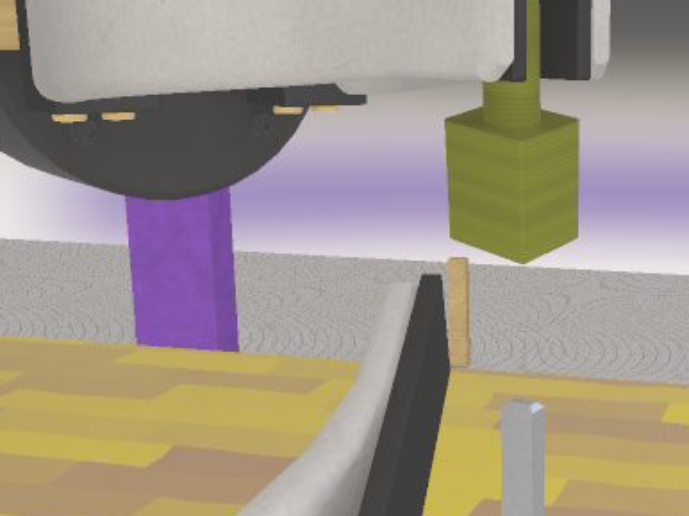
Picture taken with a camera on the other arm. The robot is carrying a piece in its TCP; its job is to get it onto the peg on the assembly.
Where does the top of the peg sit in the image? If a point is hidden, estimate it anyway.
[522, 401]
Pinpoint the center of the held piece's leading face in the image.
[514, 238]
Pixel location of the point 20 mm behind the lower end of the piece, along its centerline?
[511, 92]
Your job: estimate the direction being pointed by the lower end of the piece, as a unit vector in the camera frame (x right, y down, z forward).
[-0.02, 0.90, 0.44]
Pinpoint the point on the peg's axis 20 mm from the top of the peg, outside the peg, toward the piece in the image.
[522, 256]
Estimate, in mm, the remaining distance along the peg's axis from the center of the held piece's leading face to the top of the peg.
22.1 mm
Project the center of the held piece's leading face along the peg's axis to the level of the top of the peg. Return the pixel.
[515, 397]
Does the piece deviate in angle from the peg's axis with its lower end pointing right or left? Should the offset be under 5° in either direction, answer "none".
none
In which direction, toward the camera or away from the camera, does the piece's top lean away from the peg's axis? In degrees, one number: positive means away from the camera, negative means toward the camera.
-14
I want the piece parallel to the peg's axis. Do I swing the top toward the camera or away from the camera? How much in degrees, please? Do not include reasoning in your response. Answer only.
away, 14°
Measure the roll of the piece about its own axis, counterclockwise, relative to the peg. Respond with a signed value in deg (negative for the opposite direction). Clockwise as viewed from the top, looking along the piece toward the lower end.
-9
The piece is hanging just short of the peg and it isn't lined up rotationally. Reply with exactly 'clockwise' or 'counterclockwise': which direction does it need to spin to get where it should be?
counterclockwise
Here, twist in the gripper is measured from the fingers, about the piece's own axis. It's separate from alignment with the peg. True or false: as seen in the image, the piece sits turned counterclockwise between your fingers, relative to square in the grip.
True
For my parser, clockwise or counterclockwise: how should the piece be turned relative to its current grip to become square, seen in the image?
clockwise
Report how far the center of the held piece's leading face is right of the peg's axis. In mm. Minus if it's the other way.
-1.0
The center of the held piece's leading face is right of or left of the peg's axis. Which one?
left
